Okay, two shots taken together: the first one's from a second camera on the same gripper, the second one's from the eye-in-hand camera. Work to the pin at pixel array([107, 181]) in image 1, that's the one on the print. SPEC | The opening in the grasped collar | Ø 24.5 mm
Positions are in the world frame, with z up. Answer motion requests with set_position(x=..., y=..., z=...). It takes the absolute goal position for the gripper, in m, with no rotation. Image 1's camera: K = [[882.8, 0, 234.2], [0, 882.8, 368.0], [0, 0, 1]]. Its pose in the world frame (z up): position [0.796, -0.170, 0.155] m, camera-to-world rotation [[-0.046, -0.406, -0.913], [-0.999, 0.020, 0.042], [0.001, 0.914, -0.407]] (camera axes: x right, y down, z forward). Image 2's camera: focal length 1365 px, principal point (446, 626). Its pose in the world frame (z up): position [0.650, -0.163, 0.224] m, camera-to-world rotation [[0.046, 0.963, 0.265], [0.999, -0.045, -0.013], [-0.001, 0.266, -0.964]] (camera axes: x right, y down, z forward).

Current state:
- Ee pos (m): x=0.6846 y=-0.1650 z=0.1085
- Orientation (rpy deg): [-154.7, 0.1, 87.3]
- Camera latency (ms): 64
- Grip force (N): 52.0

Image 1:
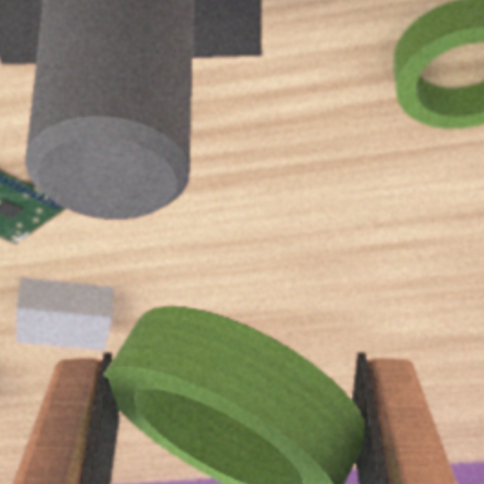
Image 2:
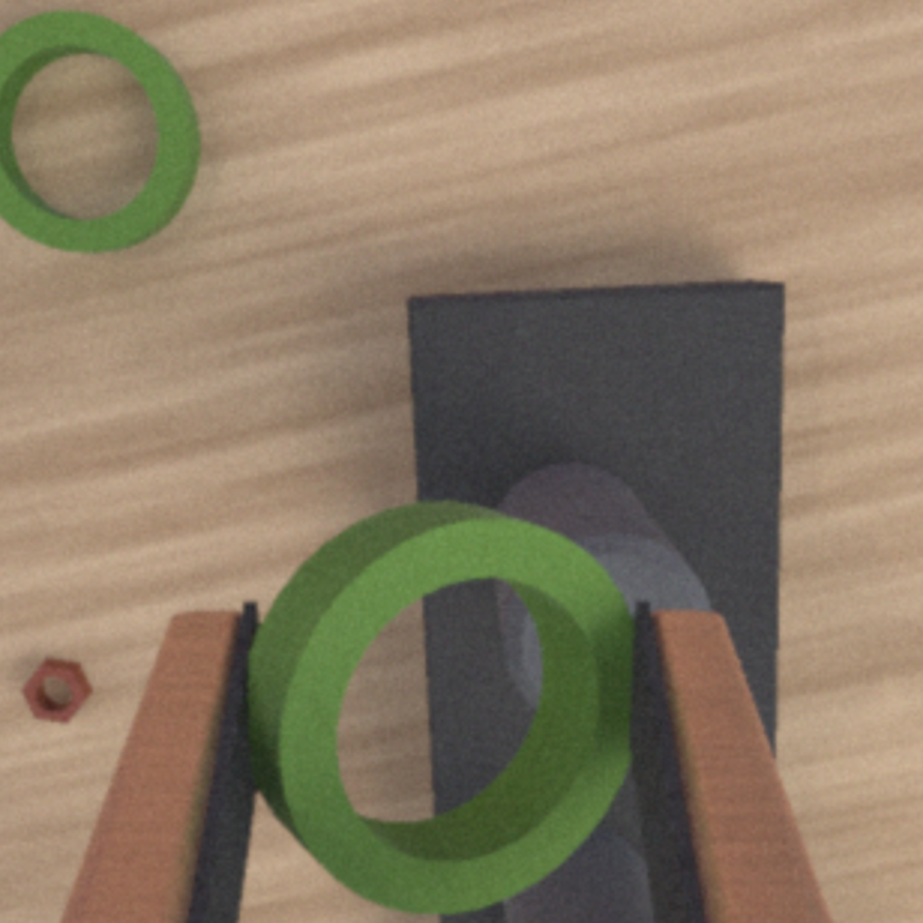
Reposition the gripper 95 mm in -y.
set_position(x=0.6846, y=-0.2600, z=0.1085)
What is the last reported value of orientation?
[-154.7, 0.1, 87.3]
